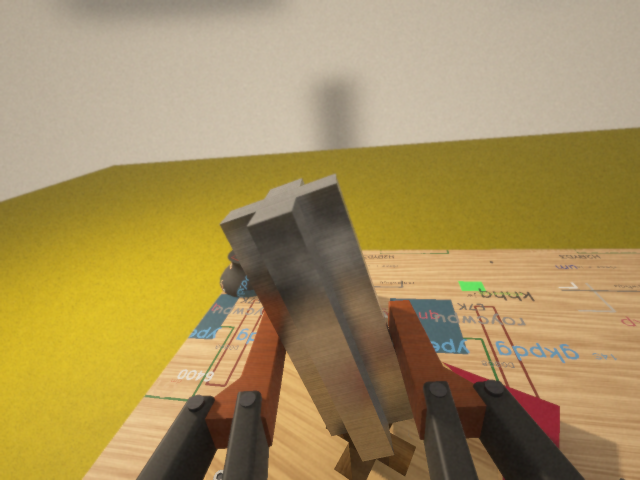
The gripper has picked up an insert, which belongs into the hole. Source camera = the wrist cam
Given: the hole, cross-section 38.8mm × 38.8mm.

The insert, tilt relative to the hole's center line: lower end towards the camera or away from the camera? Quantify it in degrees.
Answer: 1° towards
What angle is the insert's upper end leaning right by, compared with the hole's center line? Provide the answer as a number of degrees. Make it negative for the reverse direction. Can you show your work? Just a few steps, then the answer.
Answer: Lower end at (371, 413)
50 mm back along its center line: (335, 329)
If it were straight, that would be at (368, 327)
The difference has a component of 32.8 px left
At about 2.63 px/mm, that's 32.8 / 2.63 = 12.5 mm
Its upper end leans asin(12.5 / 50) = 14° that way, so its lower end points right
So: -14
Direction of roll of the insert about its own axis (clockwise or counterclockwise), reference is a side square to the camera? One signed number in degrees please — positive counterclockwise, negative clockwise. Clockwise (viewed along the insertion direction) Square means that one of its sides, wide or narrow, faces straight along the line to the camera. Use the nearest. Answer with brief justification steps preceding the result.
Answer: Across its lower end, its midline runs from (331, 422) to (413, 403)
Square to the camera, that would run from (332, 431) to (410, 394)
So it's rolled about 14° clockwise
So: -14
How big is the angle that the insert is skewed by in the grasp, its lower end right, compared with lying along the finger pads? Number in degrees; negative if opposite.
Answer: +15
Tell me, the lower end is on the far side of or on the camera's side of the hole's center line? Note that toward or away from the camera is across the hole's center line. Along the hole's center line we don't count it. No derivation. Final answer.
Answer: far side
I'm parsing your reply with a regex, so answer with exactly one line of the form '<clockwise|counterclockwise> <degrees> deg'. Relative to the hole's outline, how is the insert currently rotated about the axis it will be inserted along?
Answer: counterclockwise 34 deg
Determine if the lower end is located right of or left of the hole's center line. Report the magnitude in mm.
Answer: 1.8 mm right
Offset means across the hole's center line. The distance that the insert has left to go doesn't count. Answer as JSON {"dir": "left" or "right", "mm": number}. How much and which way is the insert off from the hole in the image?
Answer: {"dir": "right", "mm": 1.8}
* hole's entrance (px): (368, 437)
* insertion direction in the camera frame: [0.10, 0.89, 0.44]
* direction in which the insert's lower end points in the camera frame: [0.34, 0.86, 0.37]
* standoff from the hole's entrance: 11.3 mm
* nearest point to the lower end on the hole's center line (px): (368, 421)
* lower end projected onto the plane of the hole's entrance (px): (372, 428)
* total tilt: 15°
